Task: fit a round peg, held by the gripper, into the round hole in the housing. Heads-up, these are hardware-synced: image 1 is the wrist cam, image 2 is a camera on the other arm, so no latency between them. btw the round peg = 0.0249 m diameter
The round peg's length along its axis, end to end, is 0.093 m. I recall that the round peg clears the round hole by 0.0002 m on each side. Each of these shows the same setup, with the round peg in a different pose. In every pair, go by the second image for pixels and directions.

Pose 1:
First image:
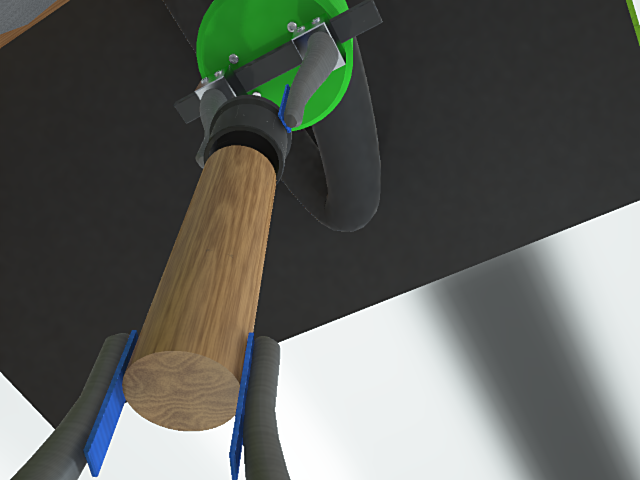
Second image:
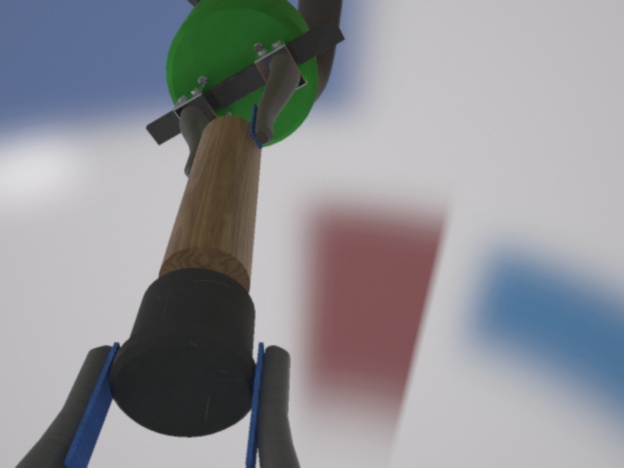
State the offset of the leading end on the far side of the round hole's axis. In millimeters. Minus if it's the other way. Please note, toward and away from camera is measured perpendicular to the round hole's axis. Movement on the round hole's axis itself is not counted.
0
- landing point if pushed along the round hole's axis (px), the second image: (198, 312)

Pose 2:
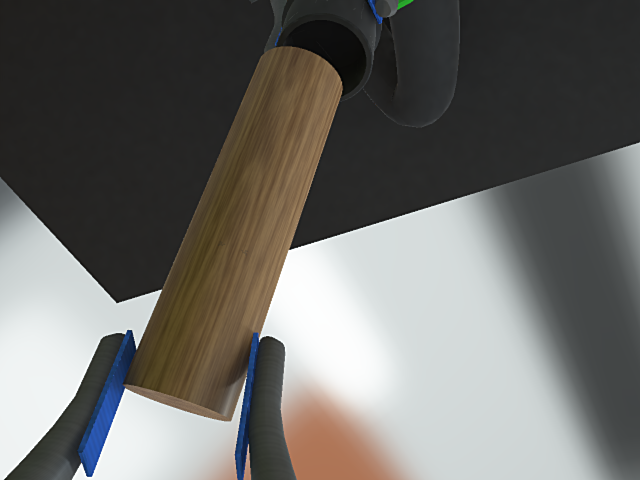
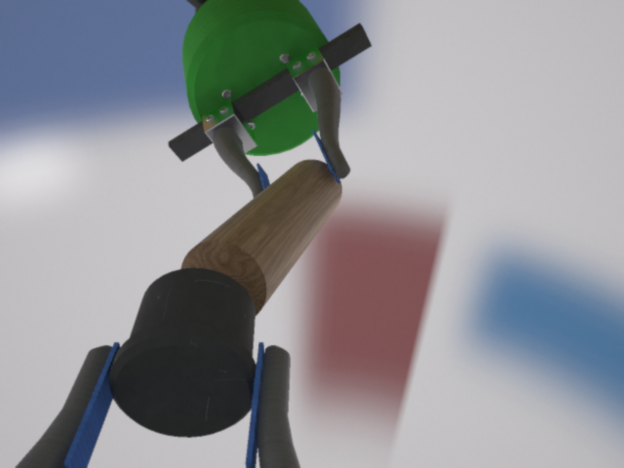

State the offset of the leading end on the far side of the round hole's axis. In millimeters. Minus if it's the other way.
-3
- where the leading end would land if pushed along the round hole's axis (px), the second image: (219, 306)
